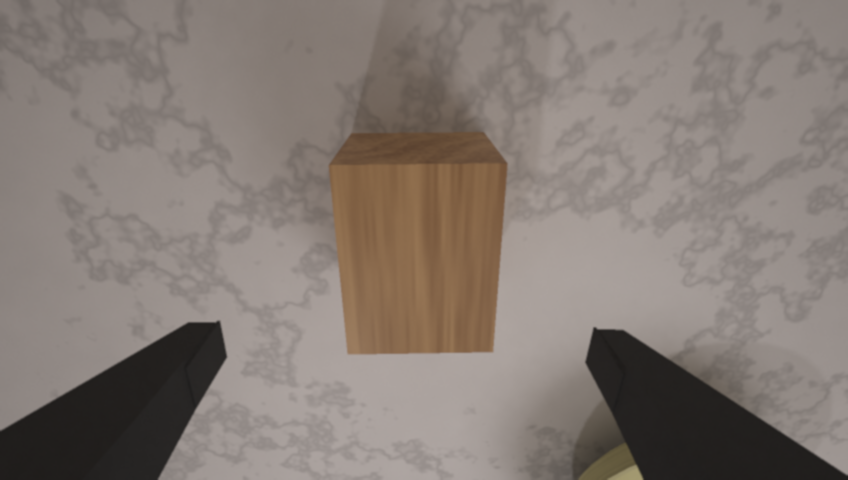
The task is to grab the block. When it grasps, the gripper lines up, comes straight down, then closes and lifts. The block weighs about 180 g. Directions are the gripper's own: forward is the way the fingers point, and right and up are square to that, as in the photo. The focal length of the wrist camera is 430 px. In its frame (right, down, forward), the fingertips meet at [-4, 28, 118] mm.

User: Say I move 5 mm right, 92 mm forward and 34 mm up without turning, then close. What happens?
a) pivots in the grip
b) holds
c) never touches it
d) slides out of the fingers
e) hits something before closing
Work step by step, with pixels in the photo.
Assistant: Open fingertips: [308, 143] and [537, 149]
Their height above the table: 17 mm
Way in: clear.
The fingers overlap it by 40 mm from their tips.
Width at the pads: 62 mm
Once gripped, the pads press on it head-on.
Weight: about 180 g
Center of mass: [419, 237], 40 mm horizontally from the middle of where it's gripped
The pads can hold that.
Answer: b
